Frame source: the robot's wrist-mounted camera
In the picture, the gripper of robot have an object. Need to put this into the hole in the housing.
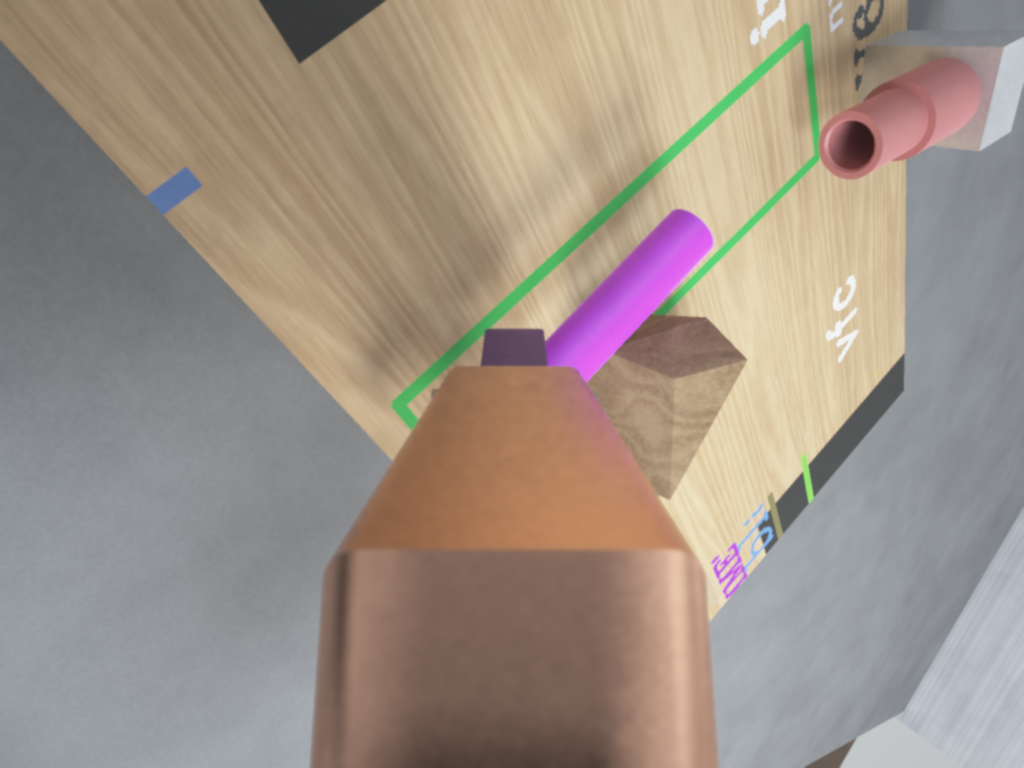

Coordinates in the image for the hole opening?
(849, 146)
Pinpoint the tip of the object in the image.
(690, 231)
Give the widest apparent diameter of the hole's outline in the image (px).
49
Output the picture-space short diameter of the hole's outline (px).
46
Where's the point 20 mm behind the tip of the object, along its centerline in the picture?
(632, 291)
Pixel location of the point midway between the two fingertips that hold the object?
(514, 416)
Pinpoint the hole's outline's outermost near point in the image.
(870, 134)
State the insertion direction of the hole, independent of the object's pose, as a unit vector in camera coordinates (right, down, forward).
[0.79, -0.46, 0.41]
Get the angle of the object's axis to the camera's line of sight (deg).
59.5
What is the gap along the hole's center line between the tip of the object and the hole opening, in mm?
62.2
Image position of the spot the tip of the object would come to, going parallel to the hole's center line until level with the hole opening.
(849, 146)
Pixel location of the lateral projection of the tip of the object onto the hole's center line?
(690, 231)
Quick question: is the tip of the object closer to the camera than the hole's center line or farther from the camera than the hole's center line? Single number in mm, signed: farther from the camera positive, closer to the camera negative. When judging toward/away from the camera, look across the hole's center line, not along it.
-0.1
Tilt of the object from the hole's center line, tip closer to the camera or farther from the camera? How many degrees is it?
11.7° closer
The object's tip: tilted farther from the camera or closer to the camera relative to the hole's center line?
Closer
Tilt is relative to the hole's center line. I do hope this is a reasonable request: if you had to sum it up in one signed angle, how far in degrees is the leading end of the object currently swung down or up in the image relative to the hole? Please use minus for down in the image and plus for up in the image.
+16.4°
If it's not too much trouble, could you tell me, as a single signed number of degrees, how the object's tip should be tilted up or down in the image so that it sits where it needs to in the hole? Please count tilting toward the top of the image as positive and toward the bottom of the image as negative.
-16.4°
